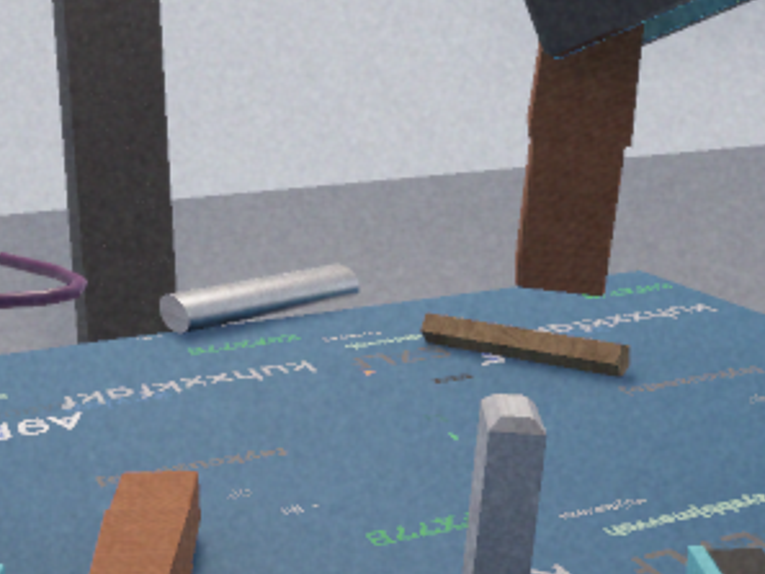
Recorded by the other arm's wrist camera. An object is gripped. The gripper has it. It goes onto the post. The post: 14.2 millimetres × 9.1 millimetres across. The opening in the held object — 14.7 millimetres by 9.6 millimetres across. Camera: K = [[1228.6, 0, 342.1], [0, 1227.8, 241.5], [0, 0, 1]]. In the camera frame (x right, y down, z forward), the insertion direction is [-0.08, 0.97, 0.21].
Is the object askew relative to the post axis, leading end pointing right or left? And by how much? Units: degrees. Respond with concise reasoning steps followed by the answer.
Leading end at [557, 275]
30 mm back along its center line: [582, 84]
If it were straight, that would be at [580, 83]
The difference has a component of 2.0 px right
At about 6.74 px/mm, that's 2.0 / 6.74 = 0.3 mm
Its back end leans asin(0.3 / 30) = 1° that way, so its leading end points left
So: left, 1°
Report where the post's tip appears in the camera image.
[514, 405]
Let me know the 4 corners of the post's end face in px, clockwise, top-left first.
[495, 393], [526, 395], [533, 417], [501, 415]
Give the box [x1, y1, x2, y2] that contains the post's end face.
[495, 393, 533, 417]
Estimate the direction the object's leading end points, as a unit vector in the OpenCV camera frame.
[-0.08, 0.96, 0.27]
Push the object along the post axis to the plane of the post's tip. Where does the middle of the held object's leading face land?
[542, 406]
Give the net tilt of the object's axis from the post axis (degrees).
3°
